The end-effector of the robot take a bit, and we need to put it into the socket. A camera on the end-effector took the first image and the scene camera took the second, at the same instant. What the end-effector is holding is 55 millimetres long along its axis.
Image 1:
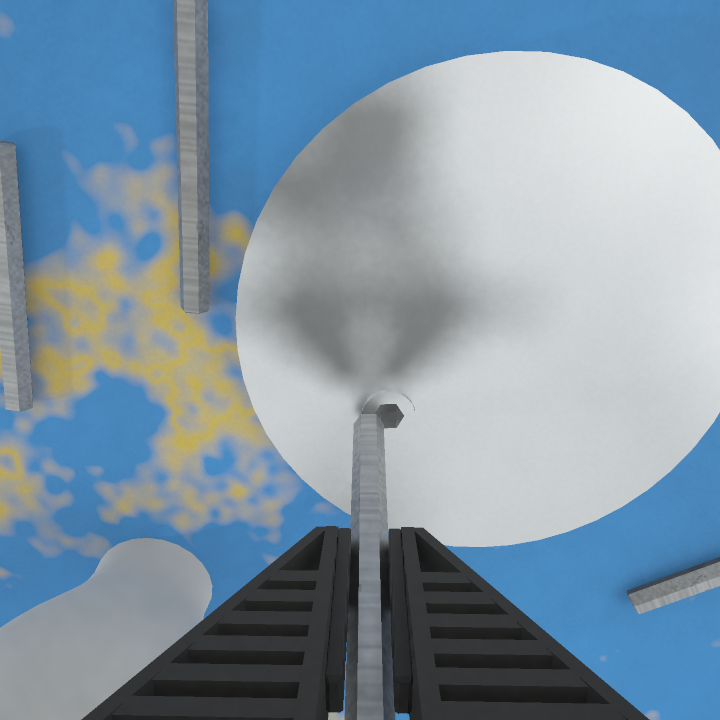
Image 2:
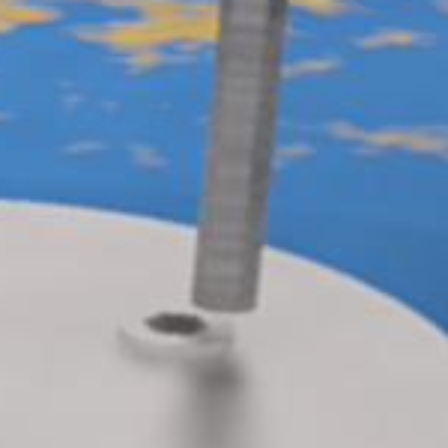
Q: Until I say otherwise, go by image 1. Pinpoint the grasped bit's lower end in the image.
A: [368, 422]

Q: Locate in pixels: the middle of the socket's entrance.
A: [388, 416]

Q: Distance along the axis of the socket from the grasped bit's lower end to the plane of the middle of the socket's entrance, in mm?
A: 1.8 mm

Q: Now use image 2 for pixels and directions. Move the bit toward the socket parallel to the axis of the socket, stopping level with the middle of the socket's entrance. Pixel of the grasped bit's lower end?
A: [221, 326]

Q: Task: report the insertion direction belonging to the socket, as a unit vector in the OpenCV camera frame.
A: [-0.01, 0.89, 0.46]

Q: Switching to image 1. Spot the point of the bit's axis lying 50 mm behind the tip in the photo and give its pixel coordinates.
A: [369, 692]

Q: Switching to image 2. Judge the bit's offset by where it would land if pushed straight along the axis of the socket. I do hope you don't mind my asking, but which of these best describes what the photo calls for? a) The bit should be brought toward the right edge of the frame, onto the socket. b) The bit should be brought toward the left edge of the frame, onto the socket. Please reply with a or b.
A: b

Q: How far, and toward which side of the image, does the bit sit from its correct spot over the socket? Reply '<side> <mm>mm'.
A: right 4.0mm

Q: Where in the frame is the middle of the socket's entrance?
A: [176, 324]

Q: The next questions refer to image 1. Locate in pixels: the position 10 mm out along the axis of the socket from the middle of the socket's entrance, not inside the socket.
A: [390, 442]

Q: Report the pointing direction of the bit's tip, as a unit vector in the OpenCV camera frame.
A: [0.01, -0.55, 0.84]

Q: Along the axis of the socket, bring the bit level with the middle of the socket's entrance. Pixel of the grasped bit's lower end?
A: [368, 418]

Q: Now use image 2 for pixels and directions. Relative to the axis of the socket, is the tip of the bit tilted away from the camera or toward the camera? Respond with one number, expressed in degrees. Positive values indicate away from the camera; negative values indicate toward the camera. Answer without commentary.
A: -11

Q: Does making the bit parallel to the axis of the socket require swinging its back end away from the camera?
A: No

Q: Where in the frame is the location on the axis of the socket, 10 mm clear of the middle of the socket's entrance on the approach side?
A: [184, 217]

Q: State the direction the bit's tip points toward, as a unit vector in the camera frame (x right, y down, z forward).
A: [-0.06, 0.96, 0.28]

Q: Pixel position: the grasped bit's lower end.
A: [222, 308]

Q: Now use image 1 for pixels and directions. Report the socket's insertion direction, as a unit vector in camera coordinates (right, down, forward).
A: [0.02, -0.37, 0.93]
